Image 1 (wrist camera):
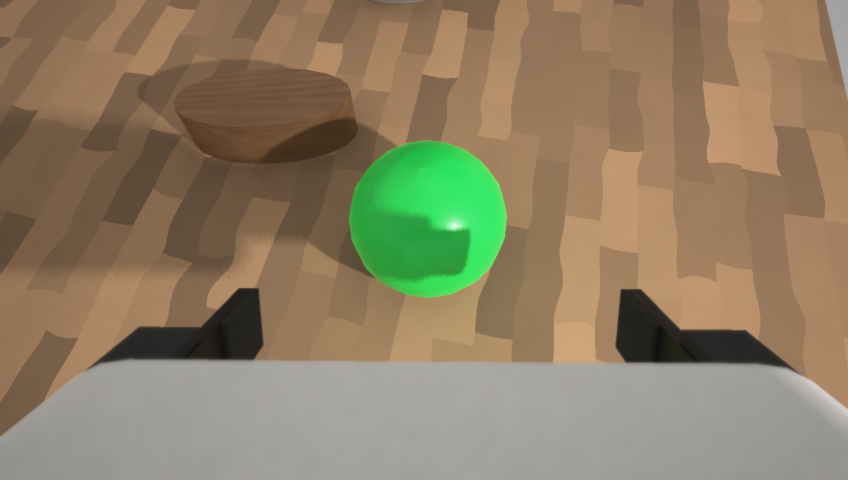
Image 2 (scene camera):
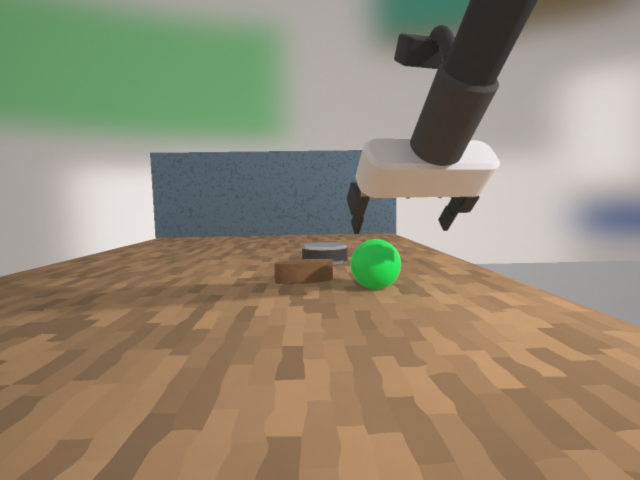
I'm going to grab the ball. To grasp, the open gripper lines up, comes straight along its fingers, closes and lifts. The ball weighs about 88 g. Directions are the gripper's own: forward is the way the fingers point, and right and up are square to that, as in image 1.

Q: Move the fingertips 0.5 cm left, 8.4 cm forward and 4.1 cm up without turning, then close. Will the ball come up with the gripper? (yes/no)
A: no
